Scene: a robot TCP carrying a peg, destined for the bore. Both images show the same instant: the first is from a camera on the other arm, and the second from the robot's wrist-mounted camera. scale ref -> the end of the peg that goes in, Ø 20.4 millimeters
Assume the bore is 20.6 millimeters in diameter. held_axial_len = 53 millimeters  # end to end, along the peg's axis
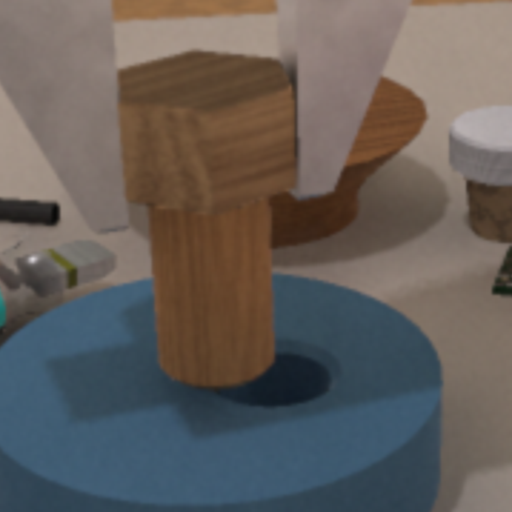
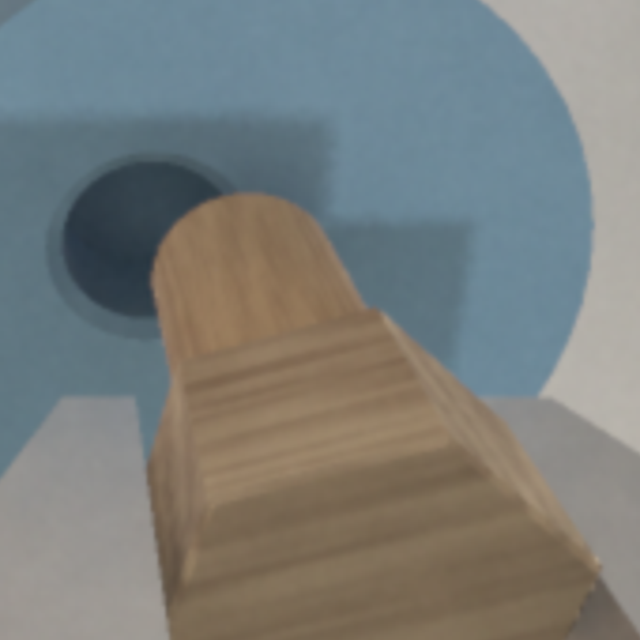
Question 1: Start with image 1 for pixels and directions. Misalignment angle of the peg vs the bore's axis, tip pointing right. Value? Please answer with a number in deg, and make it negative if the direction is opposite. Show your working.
Tip at [217, 366]
50 mm back along its center line: [202, 96]
If it were straight, that would be at [202, 96]
The difference has a component of 0.3 px right
At about 6.21 px/mm, that's 0.3 / 6.21 = 0.0 mm
Its tail end leans asin(0.0 / 50) = 0° that way
So: 0
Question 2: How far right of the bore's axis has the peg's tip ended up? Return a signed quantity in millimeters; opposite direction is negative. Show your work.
Tip at [217, 366], bore at [273, 371]
Gap along the axis ≈ 2.8 mm
Pushed straight in, it lands at [218, 380]
Its miss has a component of 55.5 px left
Scale that way ≈ 5.62 px/mm
Offset = 55.5 / 5.62 = 9.9 mm
So: -9.9
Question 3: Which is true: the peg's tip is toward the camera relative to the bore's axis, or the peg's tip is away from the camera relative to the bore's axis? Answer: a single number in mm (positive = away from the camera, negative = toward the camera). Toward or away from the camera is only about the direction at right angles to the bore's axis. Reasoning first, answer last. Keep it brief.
Image 1: tip at [217, 366], bore at [273, 371]
Image 2: tip at [240, 268], bore at [150, 249]
Let g be the gap along the axis, d the offset away from image 1's camera, and s the offset to the right in image 1
s ≈ -9.9 mm
In image 1 it looks 1.3 mm out along the axis: 0.87 g + 0.5 d + 0.01 s = 1.3
In image 2 it looks 4.0 mm out along the axis: 0.46 g + 0.77 d - 0.44 s = 4.0
Solving: g = 2.9 mm, d = -2.2 mm
So: -2.2
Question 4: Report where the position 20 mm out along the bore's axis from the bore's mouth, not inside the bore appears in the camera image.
[269, 271]
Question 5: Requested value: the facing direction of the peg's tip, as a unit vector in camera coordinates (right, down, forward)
[0.03, 0.89, 0.46]
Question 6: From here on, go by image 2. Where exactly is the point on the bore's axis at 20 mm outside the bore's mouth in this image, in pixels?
[169, 340]
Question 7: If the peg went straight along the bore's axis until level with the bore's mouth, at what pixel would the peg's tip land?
[236, 256]
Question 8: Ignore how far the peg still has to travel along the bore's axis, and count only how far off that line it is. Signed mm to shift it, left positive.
9.3 mm
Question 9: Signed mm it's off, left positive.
-9.3 mm
